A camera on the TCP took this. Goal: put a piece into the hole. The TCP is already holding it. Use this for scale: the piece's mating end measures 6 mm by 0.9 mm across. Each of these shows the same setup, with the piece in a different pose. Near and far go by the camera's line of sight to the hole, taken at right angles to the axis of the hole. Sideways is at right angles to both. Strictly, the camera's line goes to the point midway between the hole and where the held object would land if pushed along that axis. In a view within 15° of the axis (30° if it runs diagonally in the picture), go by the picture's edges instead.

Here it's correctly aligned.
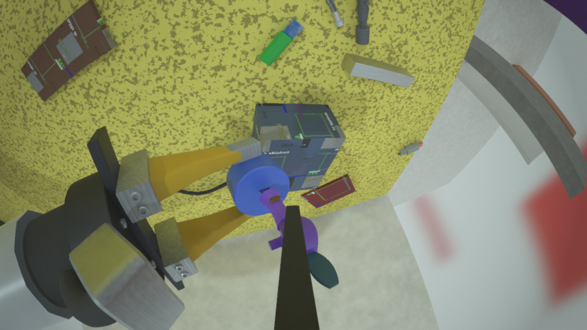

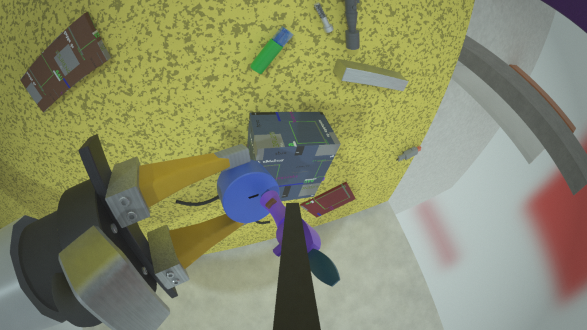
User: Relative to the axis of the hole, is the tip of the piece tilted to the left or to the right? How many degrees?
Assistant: 0 degrees

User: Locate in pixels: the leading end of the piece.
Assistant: (264, 192)

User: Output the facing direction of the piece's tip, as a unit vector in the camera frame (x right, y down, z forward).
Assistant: [-0.48, -0.40, 0.78]

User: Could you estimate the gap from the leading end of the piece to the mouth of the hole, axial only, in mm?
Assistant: 0 mm

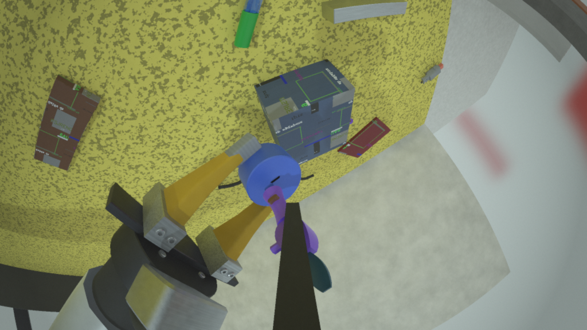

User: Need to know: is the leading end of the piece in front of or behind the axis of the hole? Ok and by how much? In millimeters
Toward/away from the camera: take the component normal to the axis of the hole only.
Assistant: 0 mm

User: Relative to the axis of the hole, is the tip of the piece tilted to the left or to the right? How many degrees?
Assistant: right, 4 degrees

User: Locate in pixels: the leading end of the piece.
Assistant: (268, 186)

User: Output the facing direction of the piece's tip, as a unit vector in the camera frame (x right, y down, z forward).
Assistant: [-0.39, -0.51, 0.77]

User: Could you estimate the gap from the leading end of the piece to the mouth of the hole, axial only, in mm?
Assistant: 1 mm

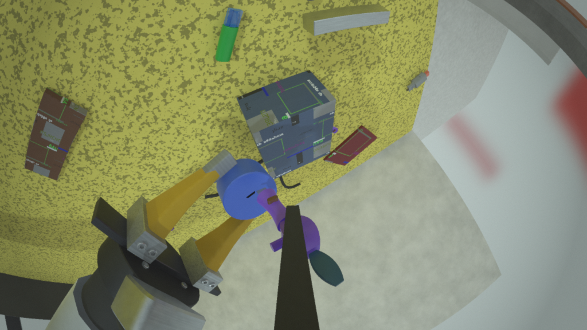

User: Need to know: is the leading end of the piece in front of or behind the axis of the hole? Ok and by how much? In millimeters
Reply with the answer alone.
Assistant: in front, 4 mm

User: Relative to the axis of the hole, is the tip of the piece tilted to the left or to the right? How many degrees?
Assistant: left, 2 degrees

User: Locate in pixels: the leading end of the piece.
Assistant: (260, 189)

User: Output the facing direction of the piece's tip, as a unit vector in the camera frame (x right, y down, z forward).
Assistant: [-0.53, -0.46, 0.71]

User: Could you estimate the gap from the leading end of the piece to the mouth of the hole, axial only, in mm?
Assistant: 6 mm

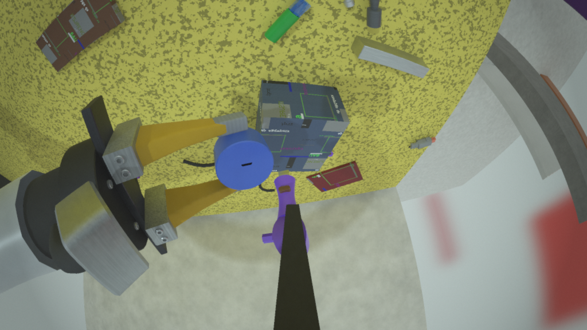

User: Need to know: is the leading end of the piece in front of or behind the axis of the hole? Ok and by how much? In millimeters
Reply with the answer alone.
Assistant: behind, 6 mm

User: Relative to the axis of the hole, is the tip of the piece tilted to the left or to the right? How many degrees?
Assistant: right, 16 degrees

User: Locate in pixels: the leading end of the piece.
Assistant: (283, 171)

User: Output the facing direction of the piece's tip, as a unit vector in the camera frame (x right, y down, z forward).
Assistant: [-0.12, -0.74, 0.67]

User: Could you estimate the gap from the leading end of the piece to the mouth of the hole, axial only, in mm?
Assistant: 12 mm

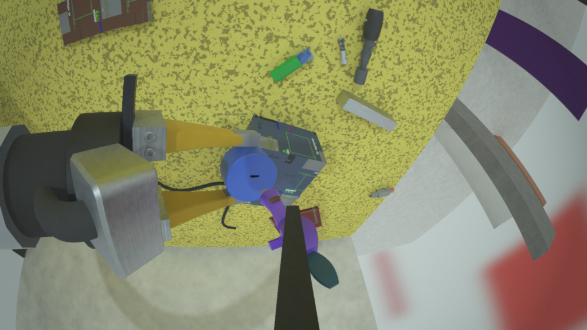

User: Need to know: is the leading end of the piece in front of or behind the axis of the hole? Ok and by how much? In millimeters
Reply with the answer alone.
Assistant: 0 mm

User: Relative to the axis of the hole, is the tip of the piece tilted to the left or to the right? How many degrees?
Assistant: right, 1 degree

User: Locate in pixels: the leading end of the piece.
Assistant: (264, 190)

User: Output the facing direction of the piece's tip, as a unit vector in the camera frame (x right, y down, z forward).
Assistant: [-0.47, -0.46, 0.76]

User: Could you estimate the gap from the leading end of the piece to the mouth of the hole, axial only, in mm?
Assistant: 17 mm

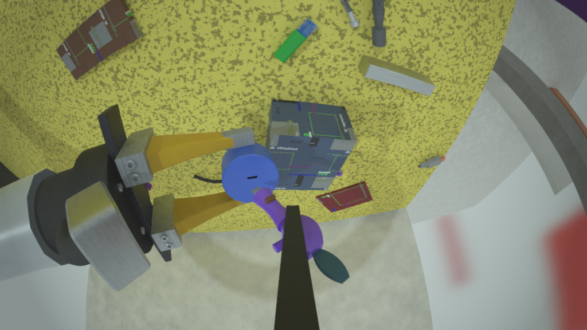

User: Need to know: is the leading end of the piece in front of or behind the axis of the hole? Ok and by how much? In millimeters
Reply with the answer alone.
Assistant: 0 mm

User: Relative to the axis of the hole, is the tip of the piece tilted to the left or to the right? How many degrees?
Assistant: left, 20 degrees

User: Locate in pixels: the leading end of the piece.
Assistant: (255, 188)

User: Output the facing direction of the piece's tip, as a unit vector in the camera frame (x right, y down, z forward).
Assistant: [-0.62, -0.48, 0.63]

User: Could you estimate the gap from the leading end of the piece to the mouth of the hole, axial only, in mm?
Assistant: 12 mm
